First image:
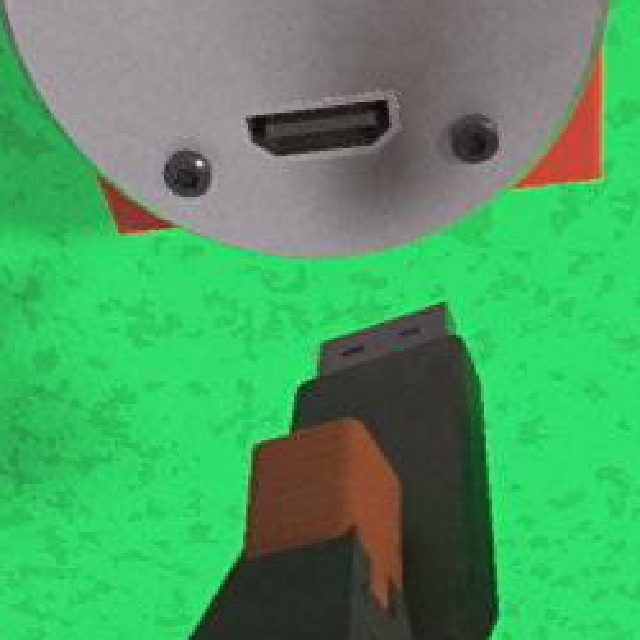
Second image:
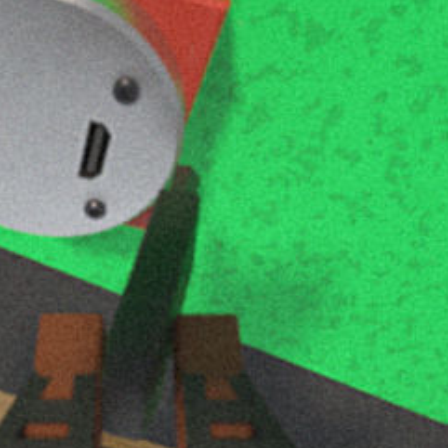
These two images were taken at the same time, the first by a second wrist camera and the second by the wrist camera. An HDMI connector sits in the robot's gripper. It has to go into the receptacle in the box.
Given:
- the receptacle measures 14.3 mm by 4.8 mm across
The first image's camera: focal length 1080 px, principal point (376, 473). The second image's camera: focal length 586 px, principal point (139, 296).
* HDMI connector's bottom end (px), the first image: (390, 337)
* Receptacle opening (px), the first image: (320, 129)
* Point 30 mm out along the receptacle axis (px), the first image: (303, 321)
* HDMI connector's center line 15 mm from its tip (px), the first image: (386, 420)
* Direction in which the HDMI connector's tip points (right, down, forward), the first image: [0.03, -0.61, 0.79]
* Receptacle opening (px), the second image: (94, 152)
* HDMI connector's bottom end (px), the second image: (187, 196)
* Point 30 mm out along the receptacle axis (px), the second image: (73, 264)
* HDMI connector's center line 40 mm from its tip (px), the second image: (134, 373)
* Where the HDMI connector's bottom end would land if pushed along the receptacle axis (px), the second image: (188, 155)
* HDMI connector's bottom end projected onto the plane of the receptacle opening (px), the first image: (390, 267)
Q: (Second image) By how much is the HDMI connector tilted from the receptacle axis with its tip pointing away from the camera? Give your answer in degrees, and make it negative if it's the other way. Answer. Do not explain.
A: 1.6
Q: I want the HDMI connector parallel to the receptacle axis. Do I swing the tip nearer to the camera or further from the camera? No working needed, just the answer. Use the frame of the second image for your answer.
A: Nearer
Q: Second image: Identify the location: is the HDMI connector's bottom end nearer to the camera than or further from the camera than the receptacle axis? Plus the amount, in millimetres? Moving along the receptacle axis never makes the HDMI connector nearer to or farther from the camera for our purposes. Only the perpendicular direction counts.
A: Nearer, 1.9 mm
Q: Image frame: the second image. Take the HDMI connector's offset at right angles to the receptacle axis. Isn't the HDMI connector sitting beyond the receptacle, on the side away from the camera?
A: No
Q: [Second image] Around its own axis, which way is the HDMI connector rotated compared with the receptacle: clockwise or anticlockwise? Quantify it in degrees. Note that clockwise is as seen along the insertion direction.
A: Anticlockwise, 14.1 deg
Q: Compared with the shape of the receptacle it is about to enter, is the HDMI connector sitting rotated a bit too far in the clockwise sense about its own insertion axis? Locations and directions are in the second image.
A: No
